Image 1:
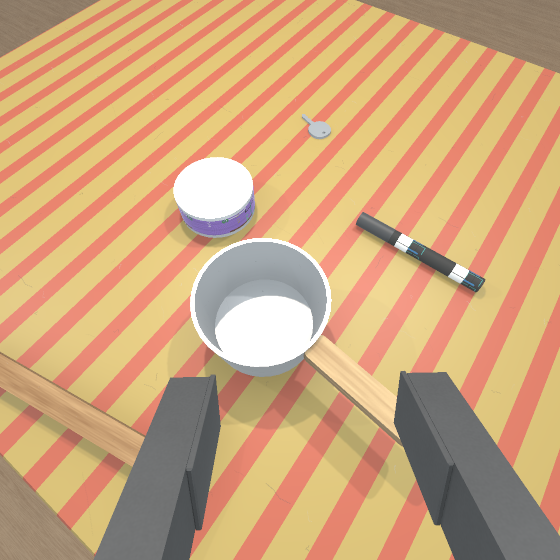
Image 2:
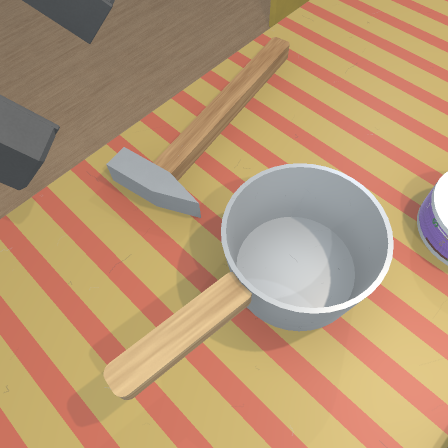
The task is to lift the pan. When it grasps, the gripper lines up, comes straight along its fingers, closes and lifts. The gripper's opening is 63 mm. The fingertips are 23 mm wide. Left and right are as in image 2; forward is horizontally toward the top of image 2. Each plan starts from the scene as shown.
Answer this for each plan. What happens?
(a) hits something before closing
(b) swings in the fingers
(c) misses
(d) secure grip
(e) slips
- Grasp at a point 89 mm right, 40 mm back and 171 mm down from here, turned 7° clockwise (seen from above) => a
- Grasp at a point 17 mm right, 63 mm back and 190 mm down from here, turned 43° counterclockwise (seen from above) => b
